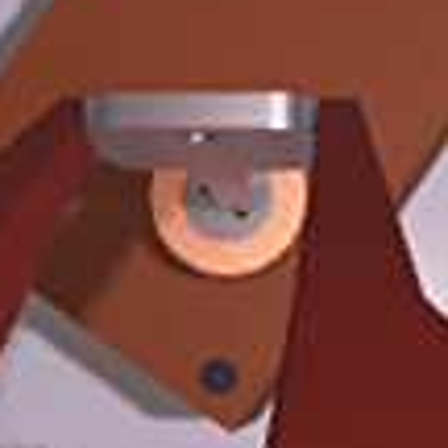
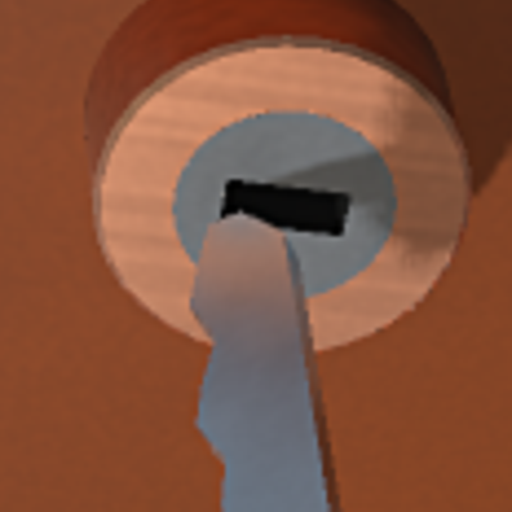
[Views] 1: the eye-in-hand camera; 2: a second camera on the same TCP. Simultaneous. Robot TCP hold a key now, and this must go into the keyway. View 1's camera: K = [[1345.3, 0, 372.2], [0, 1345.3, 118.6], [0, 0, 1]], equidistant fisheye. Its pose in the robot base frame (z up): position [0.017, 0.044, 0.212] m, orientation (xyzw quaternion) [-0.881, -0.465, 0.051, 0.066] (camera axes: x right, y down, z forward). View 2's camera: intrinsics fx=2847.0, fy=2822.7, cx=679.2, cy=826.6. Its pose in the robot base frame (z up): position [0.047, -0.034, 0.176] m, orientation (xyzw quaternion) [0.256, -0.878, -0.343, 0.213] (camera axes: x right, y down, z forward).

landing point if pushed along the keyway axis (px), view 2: [229, 212]
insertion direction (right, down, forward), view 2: [-0.20, -0.71, 0.67]
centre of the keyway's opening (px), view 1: [227, 195]
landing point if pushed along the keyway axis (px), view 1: [249, 204]
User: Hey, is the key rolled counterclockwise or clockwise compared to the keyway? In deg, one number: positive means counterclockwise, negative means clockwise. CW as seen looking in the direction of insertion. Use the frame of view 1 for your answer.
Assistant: 34
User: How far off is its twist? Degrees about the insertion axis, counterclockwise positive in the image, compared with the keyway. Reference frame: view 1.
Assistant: +34
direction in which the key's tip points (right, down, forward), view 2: [-0.19, -0.75, 0.63]
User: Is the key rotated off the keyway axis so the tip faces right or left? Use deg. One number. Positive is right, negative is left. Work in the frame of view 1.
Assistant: -2
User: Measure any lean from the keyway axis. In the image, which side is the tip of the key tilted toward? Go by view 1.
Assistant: Left
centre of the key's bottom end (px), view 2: [233, 232]
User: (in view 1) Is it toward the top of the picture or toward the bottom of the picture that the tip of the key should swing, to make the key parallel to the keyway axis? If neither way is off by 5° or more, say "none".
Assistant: none
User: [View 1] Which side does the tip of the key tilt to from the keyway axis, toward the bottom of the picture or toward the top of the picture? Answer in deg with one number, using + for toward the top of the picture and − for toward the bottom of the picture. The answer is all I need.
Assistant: -3
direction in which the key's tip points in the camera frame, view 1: [0.00, 0.22, 0.98]
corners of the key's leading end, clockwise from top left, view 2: [208, 224], [240, 212], [257, 240], [225, 252]
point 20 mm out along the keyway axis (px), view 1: [203, 176]
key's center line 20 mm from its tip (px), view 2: [268, 479]
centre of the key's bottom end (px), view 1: [247, 202]
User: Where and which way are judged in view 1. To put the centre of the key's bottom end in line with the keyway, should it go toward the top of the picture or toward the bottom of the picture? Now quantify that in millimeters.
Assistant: up, 1.1 mm
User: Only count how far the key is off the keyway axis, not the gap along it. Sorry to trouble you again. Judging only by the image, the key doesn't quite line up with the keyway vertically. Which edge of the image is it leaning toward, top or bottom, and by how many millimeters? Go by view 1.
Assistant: Bottom, 1.1 mm
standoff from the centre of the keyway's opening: 2.0 mm
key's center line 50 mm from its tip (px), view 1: [197, 116]
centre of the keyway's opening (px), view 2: [285, 207]
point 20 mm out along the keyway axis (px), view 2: [327, 430]
